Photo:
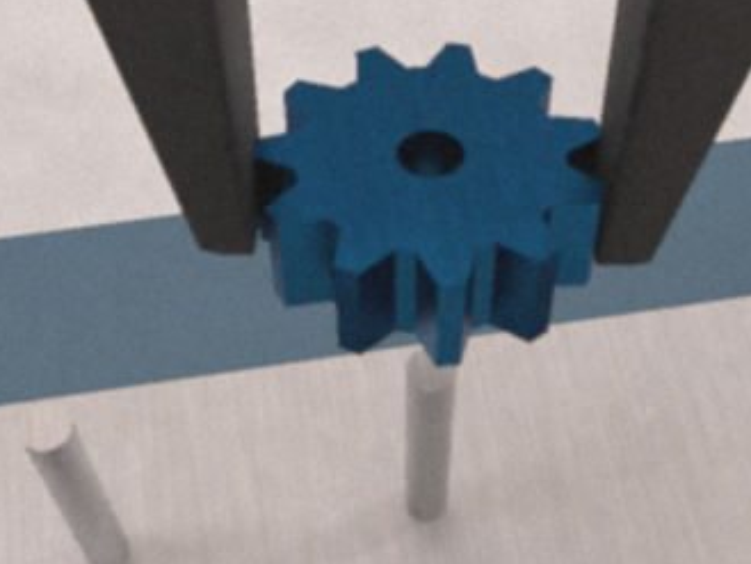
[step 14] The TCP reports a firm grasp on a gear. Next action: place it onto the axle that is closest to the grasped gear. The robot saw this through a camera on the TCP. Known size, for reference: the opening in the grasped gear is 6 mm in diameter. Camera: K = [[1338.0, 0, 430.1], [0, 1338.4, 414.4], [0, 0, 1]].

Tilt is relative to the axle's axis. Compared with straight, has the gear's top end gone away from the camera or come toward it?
Away

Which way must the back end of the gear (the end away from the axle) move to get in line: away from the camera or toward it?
Toward it

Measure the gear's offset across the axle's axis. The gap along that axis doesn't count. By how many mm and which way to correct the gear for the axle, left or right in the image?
0.8 mm right
